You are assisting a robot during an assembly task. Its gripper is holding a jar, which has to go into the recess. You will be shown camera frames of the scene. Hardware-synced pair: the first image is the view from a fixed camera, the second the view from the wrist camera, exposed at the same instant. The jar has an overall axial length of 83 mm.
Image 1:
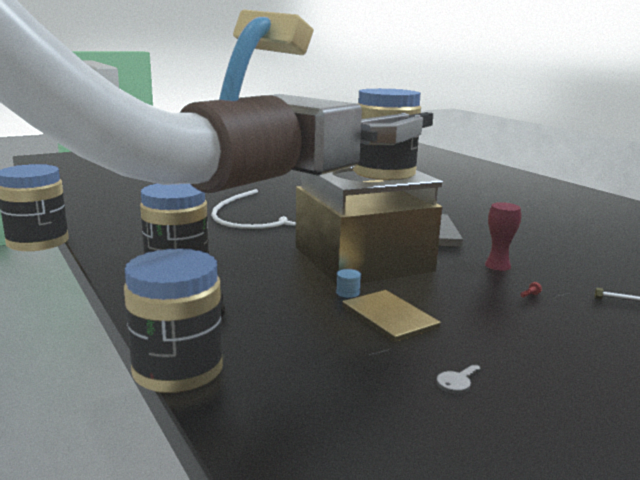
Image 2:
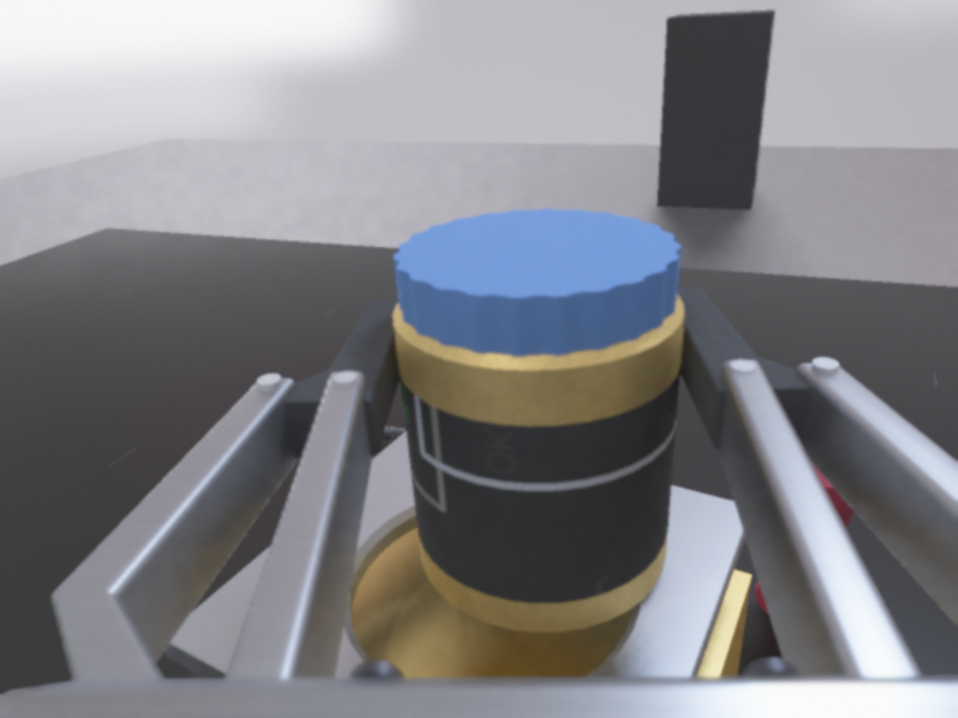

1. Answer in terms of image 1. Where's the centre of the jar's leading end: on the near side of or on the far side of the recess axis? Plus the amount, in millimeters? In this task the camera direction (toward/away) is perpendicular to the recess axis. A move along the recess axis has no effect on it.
3.0 mm to the far side
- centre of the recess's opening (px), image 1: (366, 172)
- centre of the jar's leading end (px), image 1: (384, 172)
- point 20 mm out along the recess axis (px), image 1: (367, 153)
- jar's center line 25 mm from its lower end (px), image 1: (385, 149)
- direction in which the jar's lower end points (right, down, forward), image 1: [-0.03, 0.94, 0.34]
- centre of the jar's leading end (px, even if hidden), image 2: (541, 542)
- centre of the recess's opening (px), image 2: (489, 577)
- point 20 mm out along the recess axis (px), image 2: (486, 514)
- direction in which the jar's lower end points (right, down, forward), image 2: [0.05, 0.90, 0.43]
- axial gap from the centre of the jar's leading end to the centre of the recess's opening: 0.1 mm
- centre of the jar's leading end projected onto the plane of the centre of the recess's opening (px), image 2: (541, 543)
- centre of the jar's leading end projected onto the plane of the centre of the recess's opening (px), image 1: (384, 173)

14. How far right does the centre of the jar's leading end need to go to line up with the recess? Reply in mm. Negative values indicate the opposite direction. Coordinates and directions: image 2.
-13.9

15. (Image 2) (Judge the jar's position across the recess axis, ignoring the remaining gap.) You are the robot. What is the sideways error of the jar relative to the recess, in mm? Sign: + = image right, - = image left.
+13.9 mm
